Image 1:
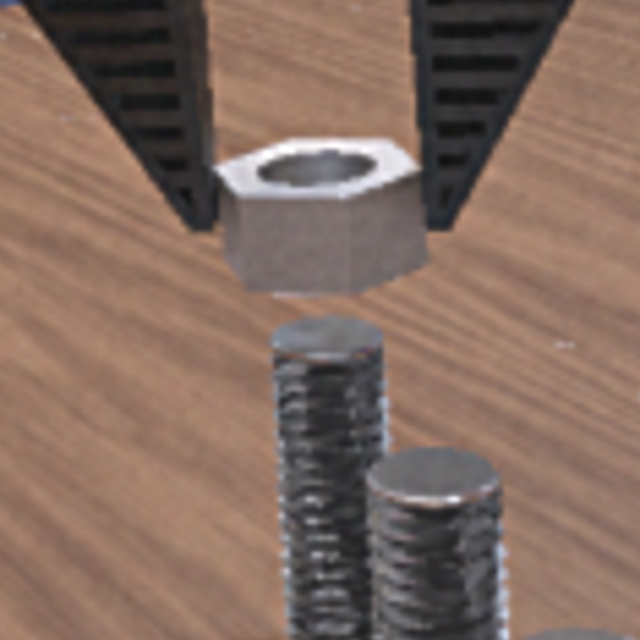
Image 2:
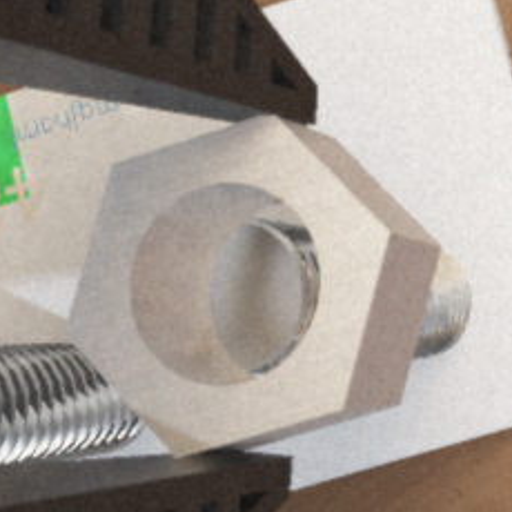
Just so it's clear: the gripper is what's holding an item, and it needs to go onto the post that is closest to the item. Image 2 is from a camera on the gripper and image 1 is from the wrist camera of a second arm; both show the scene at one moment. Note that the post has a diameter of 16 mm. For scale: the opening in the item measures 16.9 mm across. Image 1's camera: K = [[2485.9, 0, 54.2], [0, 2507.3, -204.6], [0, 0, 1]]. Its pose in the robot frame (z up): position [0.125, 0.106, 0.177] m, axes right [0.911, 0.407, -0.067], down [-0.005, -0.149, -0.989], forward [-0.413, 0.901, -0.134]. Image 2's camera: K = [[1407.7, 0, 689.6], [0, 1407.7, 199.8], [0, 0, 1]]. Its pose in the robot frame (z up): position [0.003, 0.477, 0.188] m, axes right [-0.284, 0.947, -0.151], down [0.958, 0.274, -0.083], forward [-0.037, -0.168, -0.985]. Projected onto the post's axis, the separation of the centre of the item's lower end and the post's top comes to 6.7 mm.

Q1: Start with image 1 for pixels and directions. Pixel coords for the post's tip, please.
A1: (326, 334)
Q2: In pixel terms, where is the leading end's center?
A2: (325, 263)
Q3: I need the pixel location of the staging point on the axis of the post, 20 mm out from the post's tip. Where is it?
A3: (319, 190)
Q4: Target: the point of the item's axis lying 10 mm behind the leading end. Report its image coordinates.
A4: (318, 193)
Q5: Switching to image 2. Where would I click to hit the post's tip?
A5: (232, 295)
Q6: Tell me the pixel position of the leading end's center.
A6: (294, 292)
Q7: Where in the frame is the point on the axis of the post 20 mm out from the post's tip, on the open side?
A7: (120, 291)
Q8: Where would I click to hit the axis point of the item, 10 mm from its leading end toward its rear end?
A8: (244, 286)
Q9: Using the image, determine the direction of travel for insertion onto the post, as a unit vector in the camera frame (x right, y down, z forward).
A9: [0.15, 0.08, 0.99]
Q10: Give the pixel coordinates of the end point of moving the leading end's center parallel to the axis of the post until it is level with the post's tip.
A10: (323, 293)
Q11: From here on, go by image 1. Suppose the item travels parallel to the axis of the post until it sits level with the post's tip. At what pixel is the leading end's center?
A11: (327, 310)
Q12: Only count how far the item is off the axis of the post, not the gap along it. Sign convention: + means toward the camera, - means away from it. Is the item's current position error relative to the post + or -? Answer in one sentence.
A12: The error is -.
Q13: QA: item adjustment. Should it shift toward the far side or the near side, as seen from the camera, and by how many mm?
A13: Near side, 9.5 mm
